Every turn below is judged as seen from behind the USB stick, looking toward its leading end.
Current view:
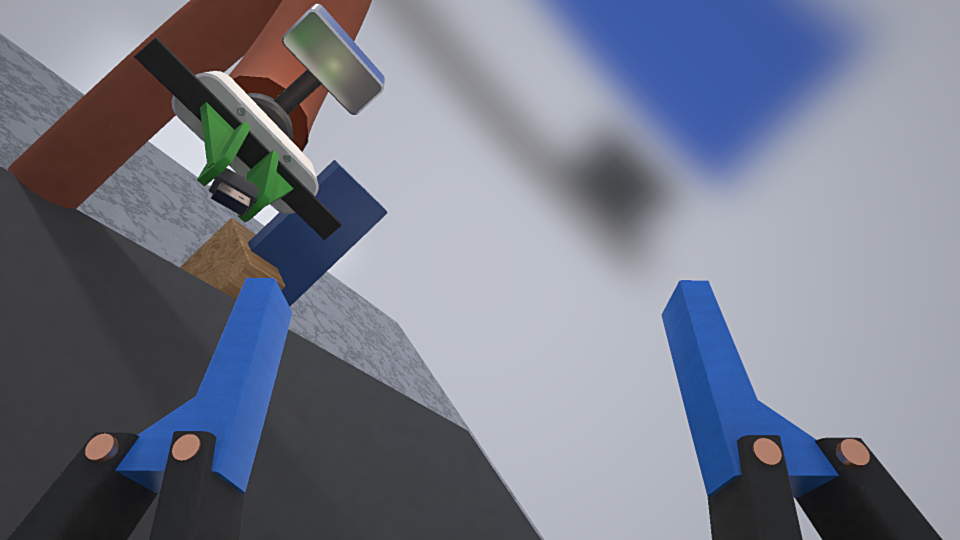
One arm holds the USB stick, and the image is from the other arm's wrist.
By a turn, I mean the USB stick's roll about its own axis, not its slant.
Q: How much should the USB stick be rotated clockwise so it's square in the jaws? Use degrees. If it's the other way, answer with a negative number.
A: -13.6
